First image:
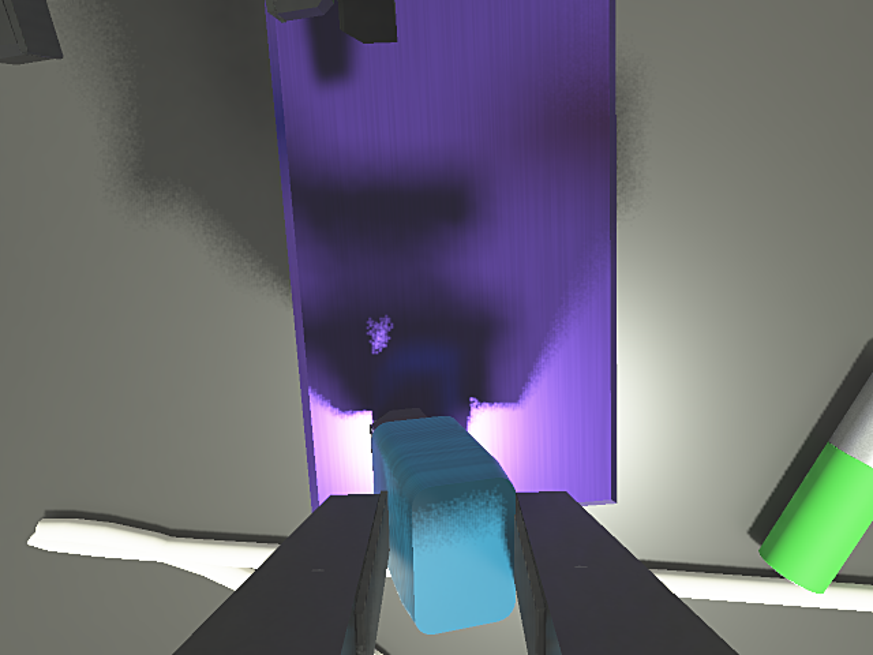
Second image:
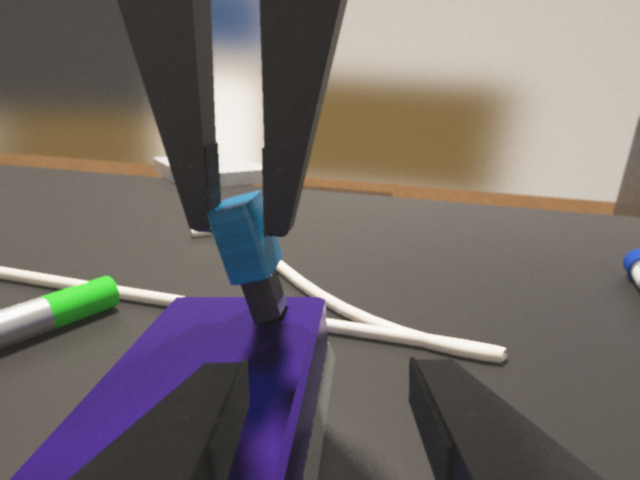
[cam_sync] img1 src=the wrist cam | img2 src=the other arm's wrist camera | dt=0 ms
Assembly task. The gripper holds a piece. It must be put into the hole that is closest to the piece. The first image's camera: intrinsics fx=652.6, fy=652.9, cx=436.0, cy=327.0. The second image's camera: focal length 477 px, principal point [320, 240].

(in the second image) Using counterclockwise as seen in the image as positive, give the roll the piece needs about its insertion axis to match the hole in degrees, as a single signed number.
2

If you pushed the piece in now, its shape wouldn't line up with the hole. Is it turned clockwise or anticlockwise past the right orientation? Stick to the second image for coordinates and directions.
It's turned clockwise past it.

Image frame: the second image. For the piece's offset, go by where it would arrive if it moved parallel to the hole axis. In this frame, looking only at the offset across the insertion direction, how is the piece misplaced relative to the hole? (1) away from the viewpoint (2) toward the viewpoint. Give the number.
2

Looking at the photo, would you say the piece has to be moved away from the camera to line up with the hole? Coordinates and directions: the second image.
Yes

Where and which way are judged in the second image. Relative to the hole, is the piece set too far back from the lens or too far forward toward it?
Too far forward toward the lens, 1 mm.

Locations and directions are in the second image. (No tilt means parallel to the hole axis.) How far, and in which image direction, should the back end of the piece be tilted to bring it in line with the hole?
12° to the right

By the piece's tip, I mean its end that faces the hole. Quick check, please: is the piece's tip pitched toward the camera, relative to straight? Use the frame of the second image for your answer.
Yes

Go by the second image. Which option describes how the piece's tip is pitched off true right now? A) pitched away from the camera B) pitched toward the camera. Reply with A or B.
B
